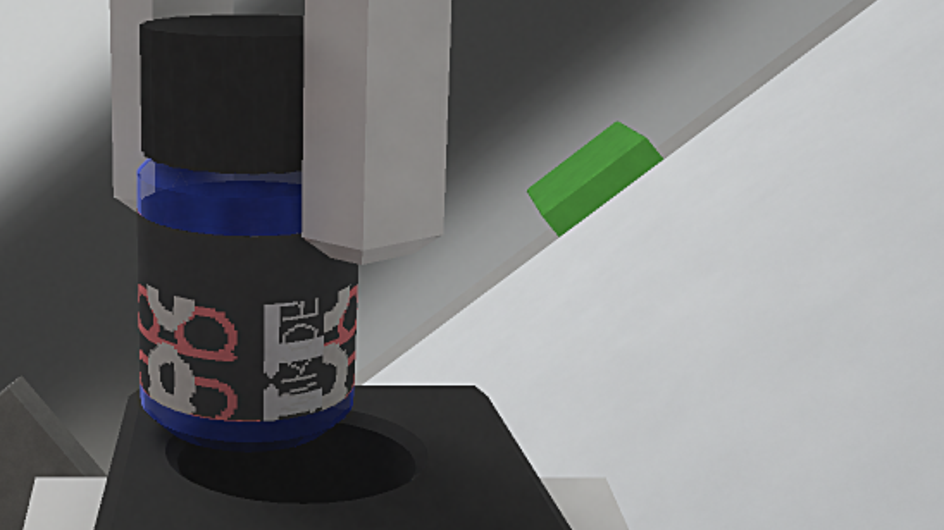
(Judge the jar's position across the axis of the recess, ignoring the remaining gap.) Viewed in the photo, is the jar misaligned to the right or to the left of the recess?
Left

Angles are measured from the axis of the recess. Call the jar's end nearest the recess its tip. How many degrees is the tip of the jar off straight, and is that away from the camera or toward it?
4°, away from the camera

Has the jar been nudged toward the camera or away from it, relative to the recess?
Away from it

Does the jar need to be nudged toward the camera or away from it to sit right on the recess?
Toward it

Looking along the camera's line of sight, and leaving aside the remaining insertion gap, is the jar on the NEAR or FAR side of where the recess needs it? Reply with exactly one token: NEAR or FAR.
FAR
